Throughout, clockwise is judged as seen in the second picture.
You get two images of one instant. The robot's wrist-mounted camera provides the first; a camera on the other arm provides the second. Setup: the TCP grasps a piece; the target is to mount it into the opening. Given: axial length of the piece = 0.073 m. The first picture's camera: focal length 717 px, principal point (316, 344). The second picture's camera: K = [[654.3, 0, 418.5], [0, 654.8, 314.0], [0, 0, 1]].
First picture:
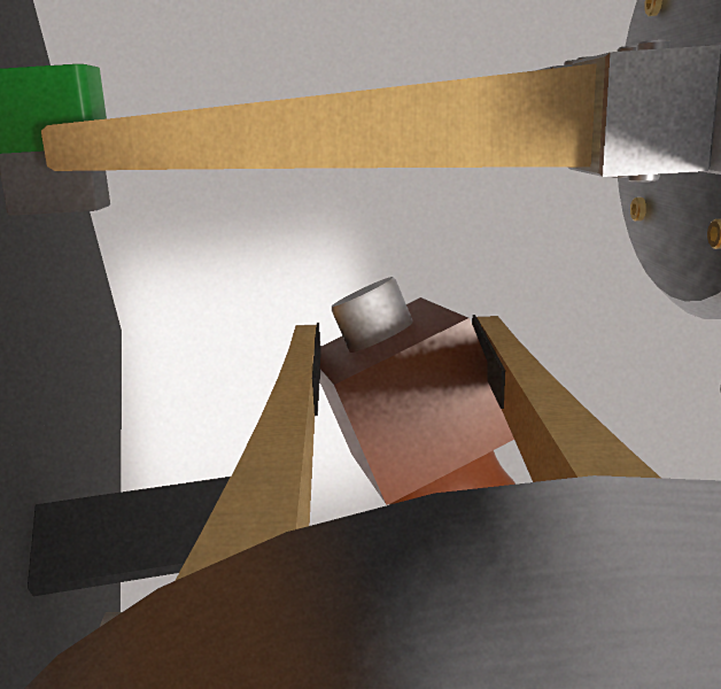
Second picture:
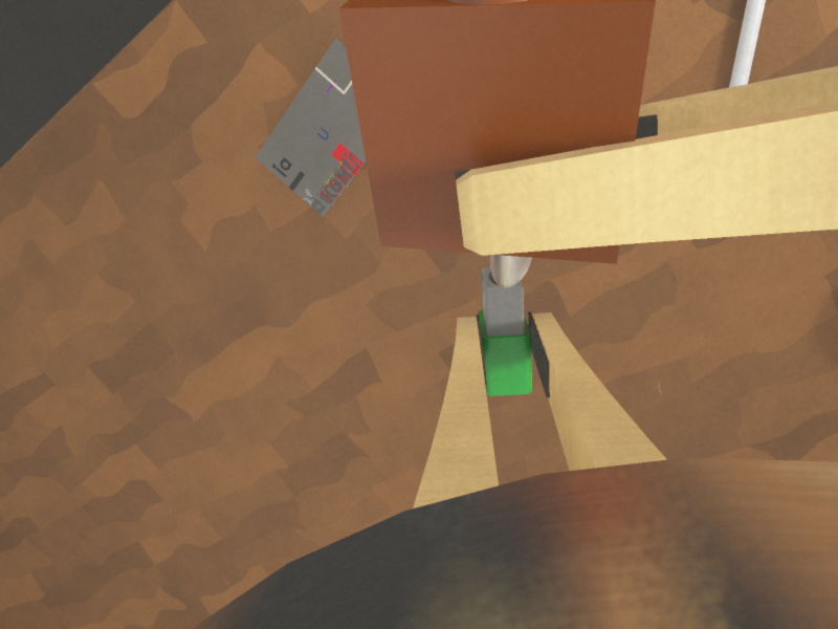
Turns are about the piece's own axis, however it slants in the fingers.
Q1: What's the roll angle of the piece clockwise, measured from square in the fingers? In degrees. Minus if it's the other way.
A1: 14
